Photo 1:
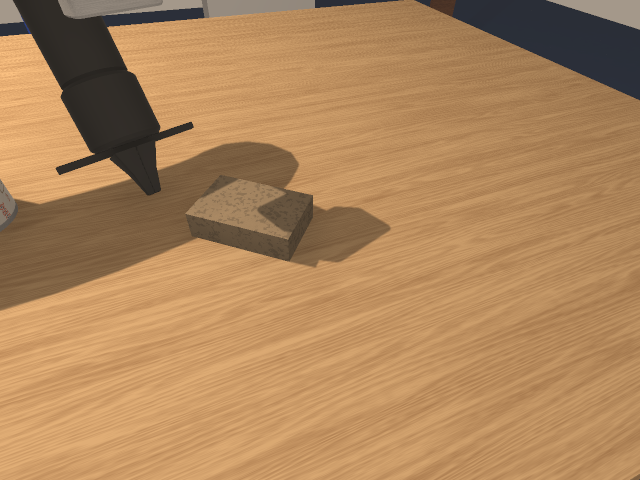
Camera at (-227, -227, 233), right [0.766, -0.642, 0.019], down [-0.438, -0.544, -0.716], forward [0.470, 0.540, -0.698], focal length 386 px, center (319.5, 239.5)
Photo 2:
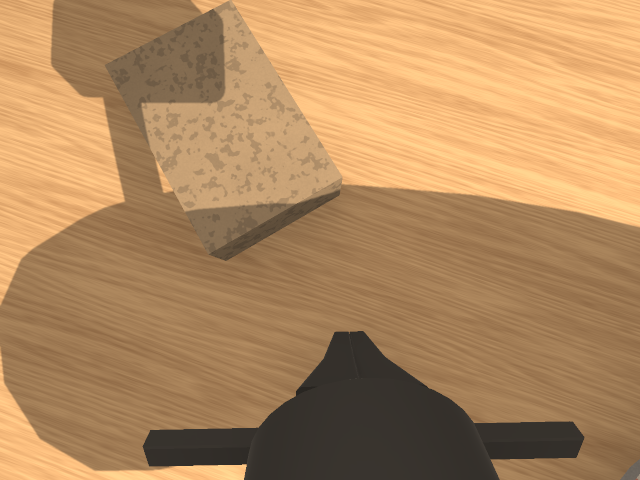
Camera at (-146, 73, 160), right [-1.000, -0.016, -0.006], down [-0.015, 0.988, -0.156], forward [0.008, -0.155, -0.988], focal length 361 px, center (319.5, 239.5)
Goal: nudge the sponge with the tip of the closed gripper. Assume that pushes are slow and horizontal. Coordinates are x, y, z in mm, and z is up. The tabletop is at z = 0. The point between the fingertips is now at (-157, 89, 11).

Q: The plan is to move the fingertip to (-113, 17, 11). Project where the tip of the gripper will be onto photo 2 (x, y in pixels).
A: (247, 165)

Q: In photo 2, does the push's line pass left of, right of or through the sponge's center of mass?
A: Through it

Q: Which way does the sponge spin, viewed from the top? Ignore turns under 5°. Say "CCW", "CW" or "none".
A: none

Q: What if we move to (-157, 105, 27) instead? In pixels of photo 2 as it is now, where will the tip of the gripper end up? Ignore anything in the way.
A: (352, 390)

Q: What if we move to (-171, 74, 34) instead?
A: (393, 301)

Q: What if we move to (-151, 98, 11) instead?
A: (332, 360)
